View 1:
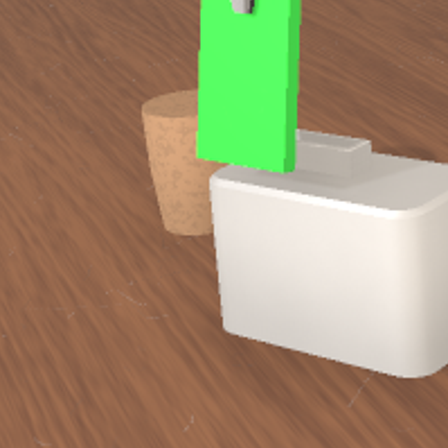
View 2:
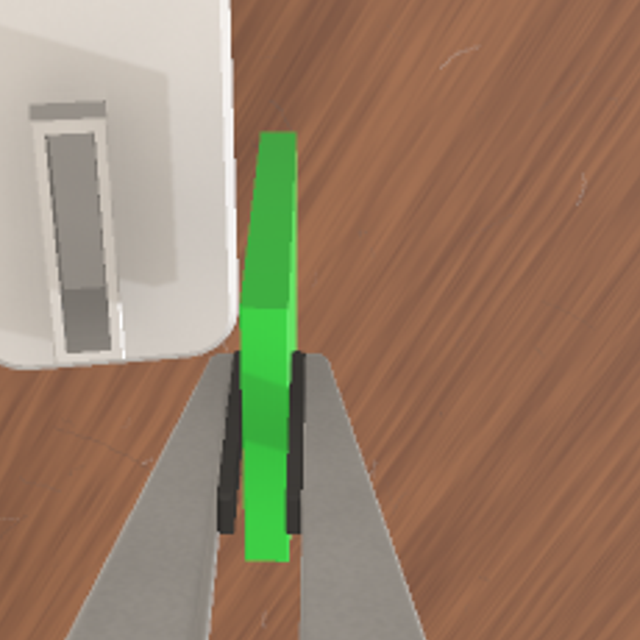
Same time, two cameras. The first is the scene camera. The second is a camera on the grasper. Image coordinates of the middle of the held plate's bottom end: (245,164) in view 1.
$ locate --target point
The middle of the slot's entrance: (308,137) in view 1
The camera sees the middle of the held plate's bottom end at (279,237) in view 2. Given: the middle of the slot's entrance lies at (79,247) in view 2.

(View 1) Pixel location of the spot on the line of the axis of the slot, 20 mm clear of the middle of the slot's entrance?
(303,73)
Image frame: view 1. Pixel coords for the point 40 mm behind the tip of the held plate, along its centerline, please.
(249,26)
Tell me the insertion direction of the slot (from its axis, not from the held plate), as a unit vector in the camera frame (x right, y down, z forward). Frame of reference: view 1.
[0.07, 0.97, 0.21]
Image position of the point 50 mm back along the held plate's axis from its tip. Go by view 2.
(268,400)
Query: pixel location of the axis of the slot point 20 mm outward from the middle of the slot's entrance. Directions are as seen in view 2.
(83,304)
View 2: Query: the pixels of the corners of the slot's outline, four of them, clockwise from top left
(44,135), (94,132), (111,350), (66,353)
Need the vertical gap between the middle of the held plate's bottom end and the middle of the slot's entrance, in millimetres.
0.6 mm
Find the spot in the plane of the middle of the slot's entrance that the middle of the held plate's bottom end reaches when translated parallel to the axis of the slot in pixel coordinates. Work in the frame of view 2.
(278,236)
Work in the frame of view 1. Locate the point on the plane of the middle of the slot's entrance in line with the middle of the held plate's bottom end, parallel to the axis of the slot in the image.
(245,166)
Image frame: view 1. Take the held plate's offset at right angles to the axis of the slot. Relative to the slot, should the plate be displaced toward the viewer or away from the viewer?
Away from the viewer
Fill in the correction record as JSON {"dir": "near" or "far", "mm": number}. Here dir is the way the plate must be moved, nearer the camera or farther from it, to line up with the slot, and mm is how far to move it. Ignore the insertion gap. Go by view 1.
{"dir": "far", "mm": 22.4}
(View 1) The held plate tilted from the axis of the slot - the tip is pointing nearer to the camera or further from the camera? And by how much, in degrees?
nearer, 8°
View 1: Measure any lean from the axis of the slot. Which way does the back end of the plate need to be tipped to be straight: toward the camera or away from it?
The back end needs to be tipped toward the camera.
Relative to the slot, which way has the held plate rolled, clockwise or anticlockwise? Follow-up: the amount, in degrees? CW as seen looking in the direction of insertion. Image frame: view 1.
0°
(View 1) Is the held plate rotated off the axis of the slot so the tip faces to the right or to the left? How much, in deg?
left, 7°
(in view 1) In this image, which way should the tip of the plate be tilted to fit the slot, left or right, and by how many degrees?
Right, 7 degrees
